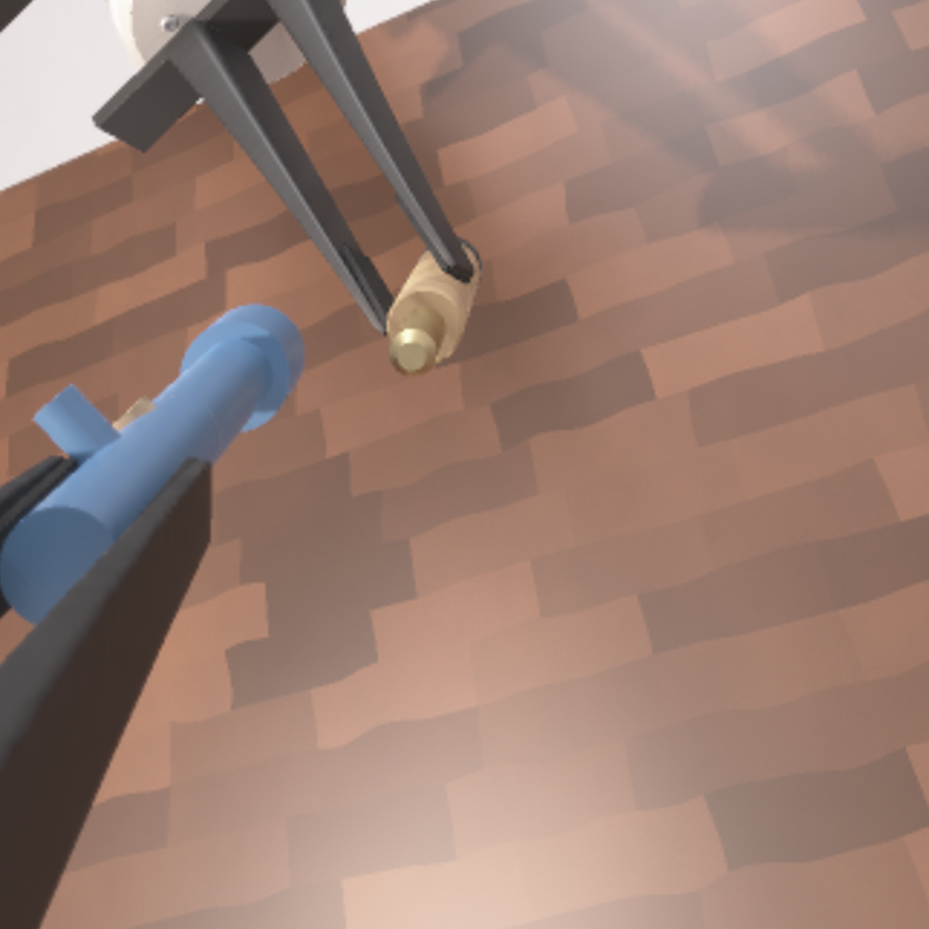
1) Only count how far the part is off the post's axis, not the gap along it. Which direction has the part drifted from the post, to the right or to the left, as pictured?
It has drifted to the left.

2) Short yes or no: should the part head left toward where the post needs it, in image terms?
No

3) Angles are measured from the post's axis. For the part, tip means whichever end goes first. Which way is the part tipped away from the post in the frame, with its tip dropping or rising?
dropping

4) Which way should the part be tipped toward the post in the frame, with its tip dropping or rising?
rising

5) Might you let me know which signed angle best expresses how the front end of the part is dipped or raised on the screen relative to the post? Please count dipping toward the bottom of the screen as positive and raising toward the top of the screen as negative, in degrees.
+2°

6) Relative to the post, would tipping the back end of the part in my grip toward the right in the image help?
No

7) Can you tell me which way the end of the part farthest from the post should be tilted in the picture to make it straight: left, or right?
Left

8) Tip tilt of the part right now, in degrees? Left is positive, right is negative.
+2°
